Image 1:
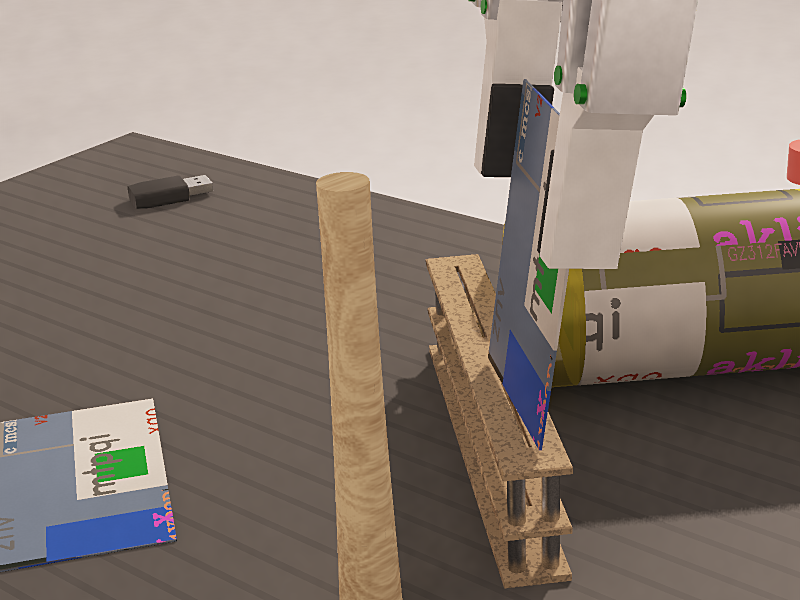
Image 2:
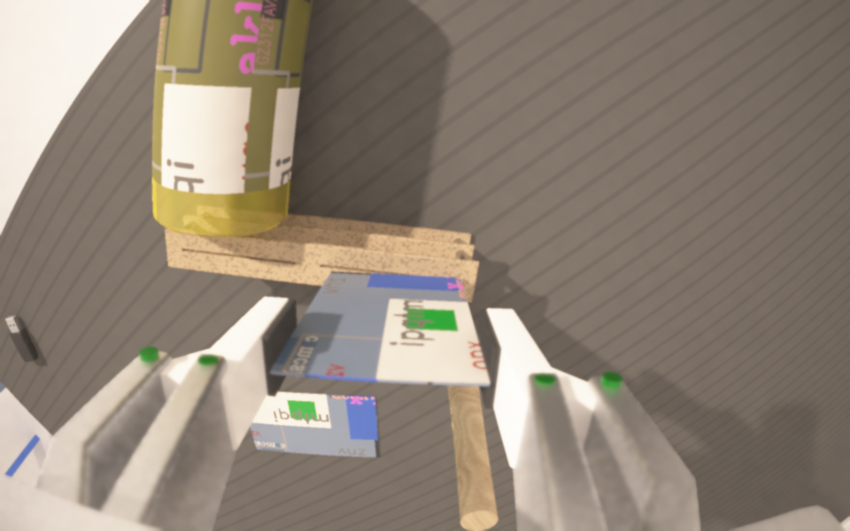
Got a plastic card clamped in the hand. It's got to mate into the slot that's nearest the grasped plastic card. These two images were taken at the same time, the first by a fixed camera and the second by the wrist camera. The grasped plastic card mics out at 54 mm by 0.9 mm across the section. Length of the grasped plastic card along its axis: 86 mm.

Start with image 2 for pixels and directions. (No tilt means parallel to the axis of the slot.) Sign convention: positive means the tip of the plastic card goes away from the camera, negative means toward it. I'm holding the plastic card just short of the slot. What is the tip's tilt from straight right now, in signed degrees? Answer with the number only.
8

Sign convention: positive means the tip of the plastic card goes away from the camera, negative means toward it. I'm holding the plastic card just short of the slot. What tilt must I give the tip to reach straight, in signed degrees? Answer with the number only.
-8

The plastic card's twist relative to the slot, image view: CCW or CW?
CCW

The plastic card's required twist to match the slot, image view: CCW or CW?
CW

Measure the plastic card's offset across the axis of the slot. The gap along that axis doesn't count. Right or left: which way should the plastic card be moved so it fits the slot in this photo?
left
